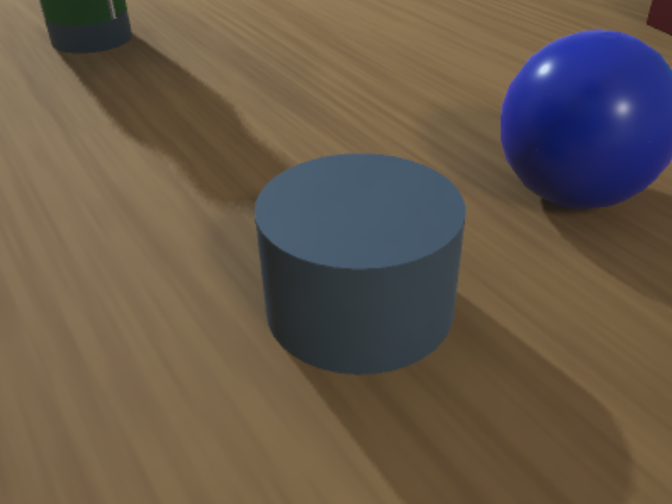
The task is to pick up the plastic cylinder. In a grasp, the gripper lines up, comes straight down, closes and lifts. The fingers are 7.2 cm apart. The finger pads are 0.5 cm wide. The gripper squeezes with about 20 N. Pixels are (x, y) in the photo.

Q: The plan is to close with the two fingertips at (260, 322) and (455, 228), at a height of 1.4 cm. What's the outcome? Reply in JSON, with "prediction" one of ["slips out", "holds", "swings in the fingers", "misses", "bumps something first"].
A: {"prediction": "holds"}
